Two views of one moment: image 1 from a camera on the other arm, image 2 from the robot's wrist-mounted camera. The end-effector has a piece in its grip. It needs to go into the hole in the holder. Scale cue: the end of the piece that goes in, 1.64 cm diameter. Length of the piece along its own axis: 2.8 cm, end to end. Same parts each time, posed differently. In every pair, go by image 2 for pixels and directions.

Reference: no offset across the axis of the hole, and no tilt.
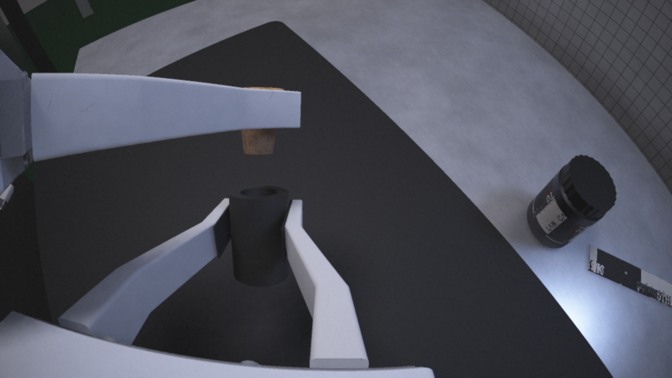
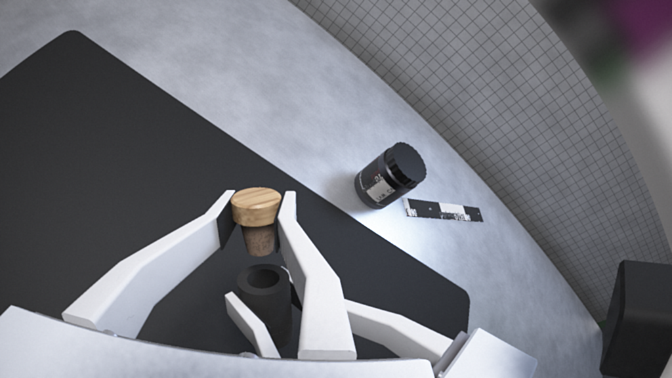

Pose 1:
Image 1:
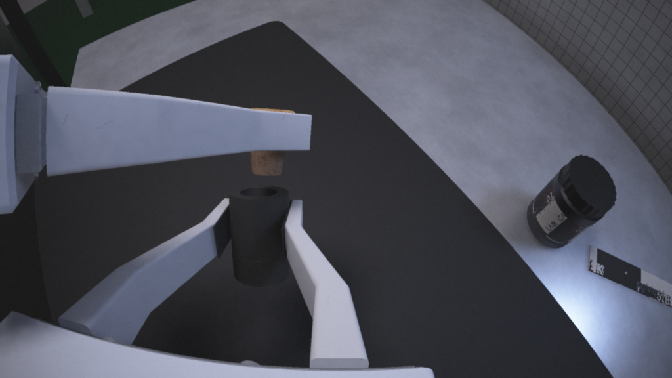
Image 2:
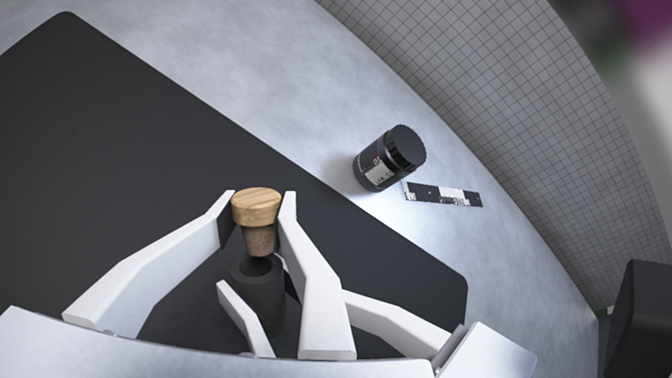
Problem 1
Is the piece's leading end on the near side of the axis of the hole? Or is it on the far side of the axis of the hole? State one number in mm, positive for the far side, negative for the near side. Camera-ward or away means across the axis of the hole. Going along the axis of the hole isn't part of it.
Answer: +2.1
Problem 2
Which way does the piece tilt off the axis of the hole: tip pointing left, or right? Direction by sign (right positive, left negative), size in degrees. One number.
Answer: -0.2
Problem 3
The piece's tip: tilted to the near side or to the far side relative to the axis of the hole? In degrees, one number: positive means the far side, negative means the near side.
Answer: -3.4
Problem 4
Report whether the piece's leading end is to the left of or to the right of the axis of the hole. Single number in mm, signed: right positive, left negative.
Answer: +3.1
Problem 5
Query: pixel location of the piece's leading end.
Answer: [260, 249]

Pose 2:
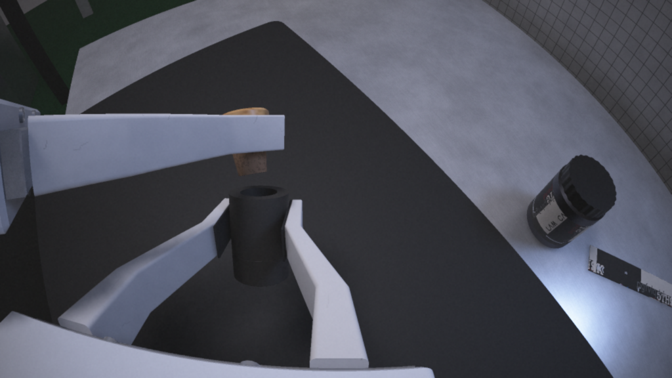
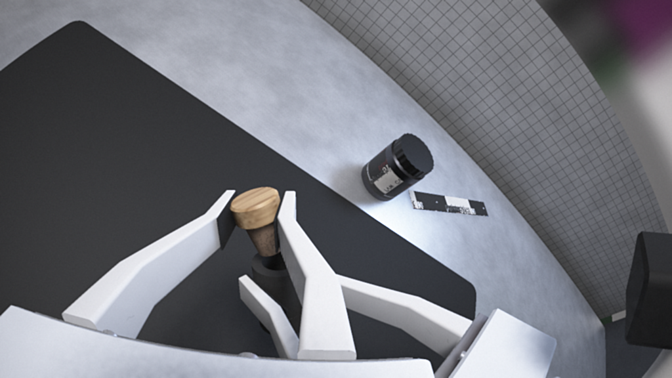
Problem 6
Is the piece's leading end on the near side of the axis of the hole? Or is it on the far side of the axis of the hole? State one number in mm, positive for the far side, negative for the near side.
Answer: -0.7
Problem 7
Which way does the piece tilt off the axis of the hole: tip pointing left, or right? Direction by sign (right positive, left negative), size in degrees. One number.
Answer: +13.6
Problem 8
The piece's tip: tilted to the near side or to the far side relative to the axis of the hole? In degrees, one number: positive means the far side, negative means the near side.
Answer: 0.0
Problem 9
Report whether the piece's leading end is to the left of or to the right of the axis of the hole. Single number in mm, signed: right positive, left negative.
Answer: -3.1
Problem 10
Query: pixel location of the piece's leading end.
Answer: [271, 248]

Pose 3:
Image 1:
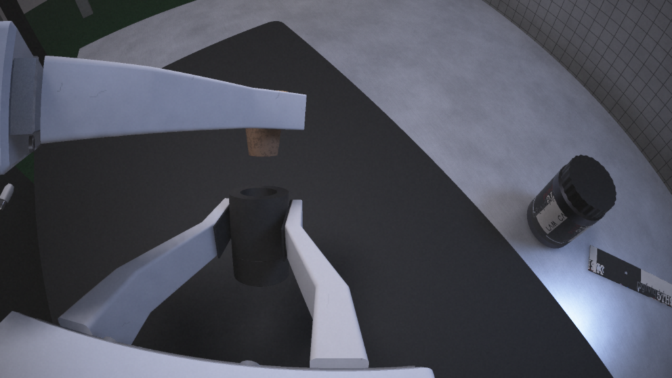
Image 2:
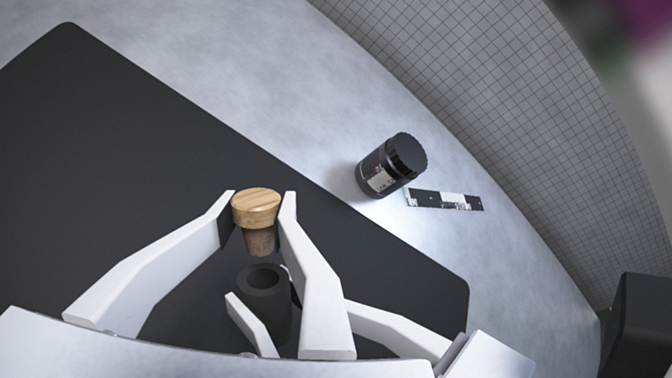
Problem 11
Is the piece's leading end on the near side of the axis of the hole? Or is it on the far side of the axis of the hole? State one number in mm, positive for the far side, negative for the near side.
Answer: +2.5
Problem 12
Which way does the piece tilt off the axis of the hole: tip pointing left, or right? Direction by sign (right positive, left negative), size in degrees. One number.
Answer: 0.0
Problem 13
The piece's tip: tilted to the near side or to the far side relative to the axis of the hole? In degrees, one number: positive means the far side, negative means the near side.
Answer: 0.0
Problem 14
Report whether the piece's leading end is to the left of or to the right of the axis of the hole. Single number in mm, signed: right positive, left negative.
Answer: +0.5
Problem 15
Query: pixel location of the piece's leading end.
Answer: [260, 249]

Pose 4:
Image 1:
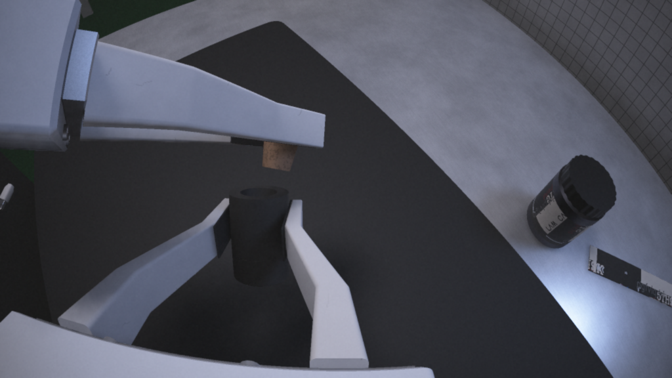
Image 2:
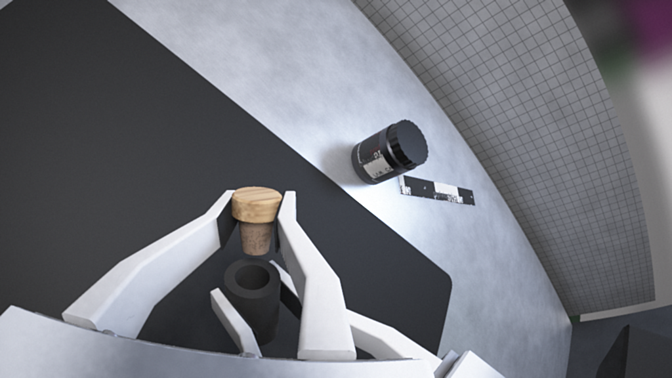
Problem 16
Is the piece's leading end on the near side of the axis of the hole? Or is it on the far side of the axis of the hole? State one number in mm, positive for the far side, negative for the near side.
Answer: +9.4
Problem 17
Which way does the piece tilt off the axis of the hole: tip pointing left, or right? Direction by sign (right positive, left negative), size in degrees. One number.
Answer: -1.1
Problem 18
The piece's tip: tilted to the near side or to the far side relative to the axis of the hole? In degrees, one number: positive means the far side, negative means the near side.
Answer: -13.8
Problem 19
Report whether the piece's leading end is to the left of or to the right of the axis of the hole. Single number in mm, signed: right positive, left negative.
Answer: +1.8
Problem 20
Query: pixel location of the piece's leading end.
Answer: [255, 249]

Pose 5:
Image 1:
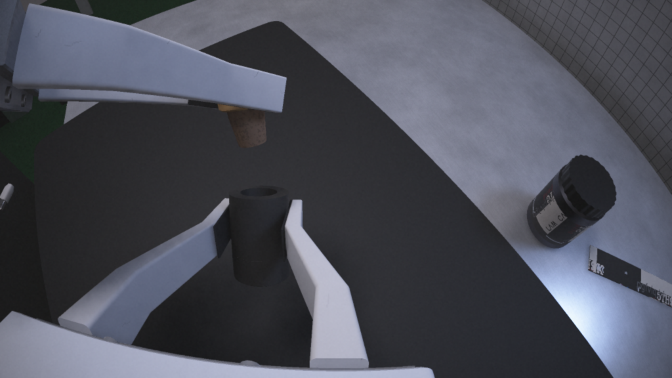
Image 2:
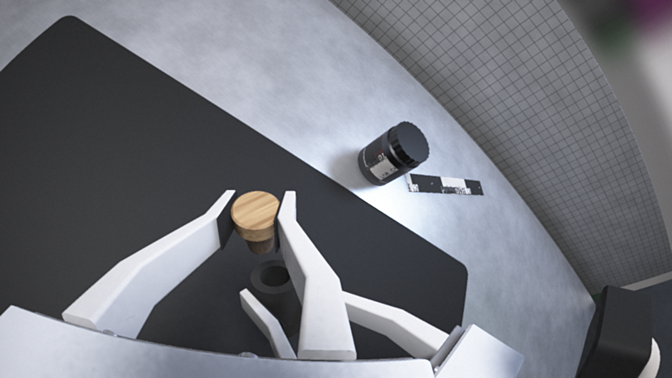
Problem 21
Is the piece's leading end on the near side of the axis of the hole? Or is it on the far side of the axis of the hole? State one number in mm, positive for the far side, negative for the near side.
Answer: +1.6
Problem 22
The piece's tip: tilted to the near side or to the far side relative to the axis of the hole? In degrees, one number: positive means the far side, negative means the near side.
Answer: +16.8
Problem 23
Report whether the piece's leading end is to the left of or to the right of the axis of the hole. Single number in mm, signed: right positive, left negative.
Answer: -5.4
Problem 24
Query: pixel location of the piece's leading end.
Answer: [260, 244]
